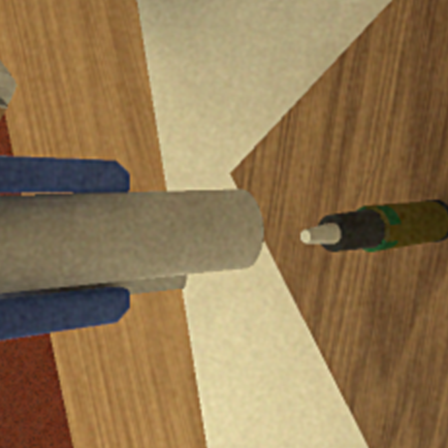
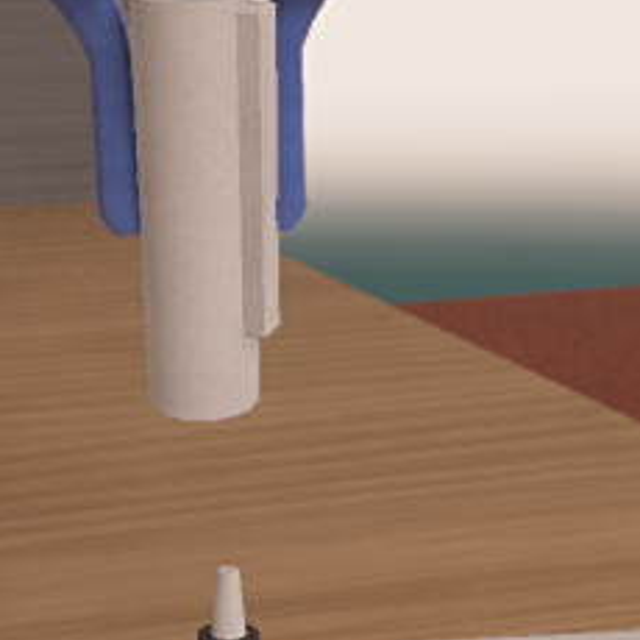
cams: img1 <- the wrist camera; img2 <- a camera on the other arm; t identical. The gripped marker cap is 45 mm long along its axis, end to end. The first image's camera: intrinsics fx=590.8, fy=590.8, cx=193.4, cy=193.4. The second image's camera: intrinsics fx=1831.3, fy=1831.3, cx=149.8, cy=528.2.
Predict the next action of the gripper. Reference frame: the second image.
Swing the gripped marker cap's rear end 12° farther from the camera, pivoting on its leading end. Move the gripped marker cap 2.6 mm right and 3.6 mm closer to the camera. Then push it straight on.
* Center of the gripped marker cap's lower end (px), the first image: (242, 228)
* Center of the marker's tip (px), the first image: (305, 236)
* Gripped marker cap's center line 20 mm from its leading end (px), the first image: (118, 236)
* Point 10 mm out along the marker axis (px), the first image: (266, 241)
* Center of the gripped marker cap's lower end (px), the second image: (204, 398)
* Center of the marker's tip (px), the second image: (228, 569)
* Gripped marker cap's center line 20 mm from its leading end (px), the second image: (198, 226)
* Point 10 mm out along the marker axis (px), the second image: (228, 484)
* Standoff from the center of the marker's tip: 18.8 mm
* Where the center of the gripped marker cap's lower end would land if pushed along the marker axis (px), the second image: (205, 559)
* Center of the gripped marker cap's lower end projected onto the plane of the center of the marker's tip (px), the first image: (320, 221)
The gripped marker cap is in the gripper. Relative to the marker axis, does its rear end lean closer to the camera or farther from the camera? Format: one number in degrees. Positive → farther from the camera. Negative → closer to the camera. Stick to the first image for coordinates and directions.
12
